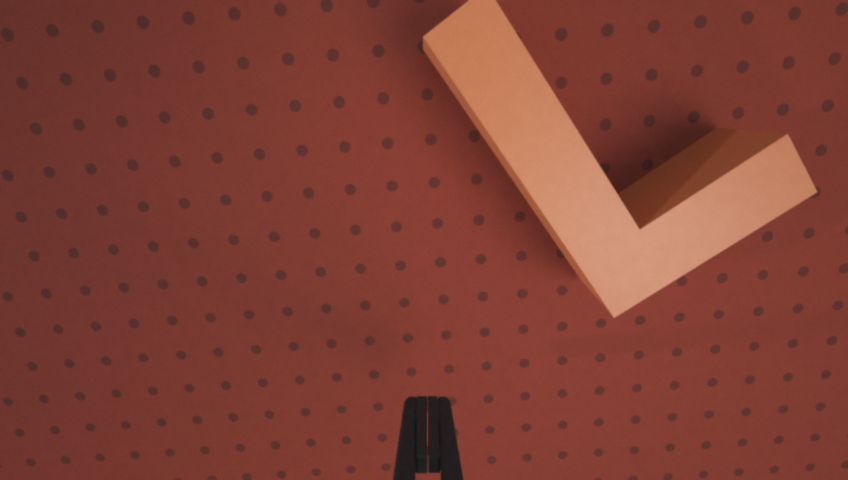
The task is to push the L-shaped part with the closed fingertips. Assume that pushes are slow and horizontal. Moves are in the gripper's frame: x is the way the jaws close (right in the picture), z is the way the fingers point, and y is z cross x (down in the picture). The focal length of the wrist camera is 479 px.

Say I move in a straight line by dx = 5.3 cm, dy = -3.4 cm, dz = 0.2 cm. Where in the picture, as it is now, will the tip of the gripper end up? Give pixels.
(657, 272)

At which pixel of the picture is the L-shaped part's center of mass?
(592, 173)

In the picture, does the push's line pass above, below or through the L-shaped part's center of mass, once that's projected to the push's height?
Below it

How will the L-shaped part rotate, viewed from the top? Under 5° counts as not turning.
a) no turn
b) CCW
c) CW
b
